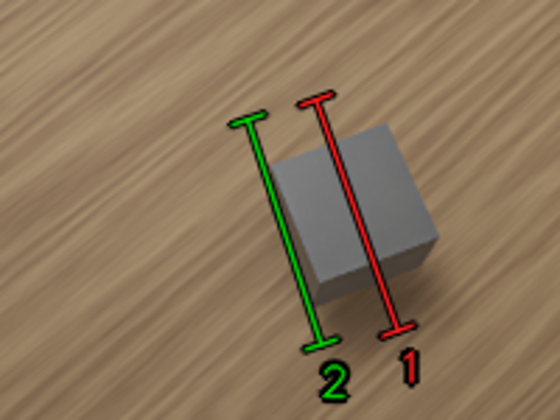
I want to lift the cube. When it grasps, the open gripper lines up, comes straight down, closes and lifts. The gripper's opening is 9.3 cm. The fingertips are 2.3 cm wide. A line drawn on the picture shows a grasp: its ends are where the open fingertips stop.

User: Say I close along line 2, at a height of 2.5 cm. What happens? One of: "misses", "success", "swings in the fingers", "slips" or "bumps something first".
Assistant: success
